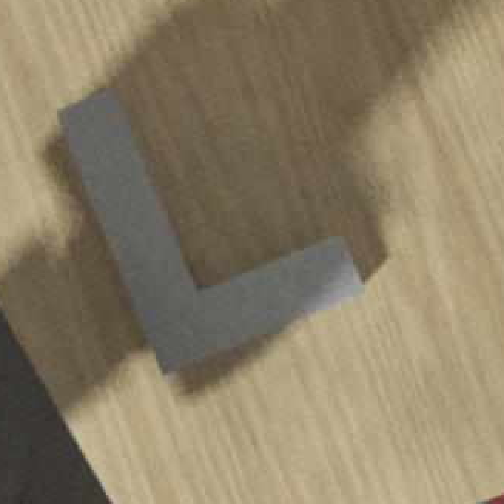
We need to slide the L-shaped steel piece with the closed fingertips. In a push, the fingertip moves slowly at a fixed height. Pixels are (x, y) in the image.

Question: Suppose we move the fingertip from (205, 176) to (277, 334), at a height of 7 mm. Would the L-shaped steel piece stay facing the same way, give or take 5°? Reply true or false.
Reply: false
